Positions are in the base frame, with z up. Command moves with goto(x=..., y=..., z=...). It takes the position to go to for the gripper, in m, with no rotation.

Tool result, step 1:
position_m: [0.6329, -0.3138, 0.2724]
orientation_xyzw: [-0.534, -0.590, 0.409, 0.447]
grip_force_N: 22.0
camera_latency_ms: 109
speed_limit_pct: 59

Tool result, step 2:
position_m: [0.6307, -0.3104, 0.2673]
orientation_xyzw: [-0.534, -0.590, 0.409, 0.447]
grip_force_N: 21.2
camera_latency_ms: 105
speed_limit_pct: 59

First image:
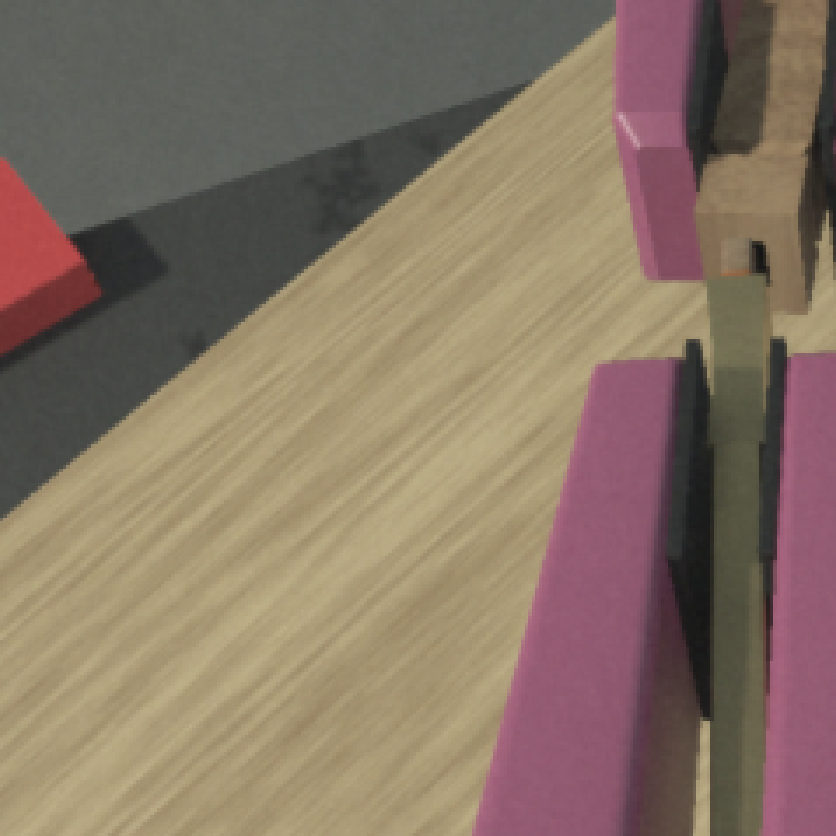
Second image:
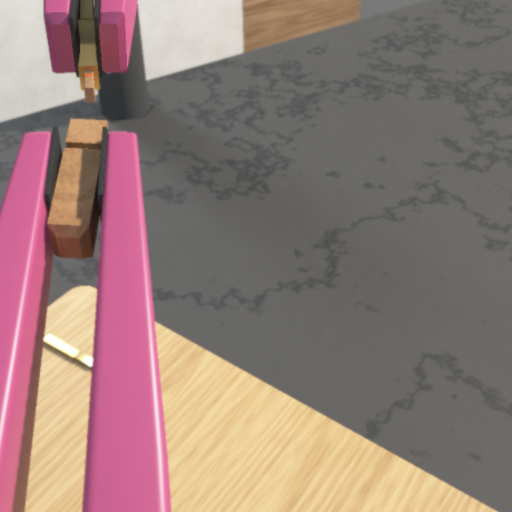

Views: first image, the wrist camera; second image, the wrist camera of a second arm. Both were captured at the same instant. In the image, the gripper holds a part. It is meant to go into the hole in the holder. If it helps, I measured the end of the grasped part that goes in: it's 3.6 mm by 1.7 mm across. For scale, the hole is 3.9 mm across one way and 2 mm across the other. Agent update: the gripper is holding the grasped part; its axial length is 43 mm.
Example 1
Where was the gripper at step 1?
[0.6329, -0.3138, 0.2724]

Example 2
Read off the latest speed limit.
59%
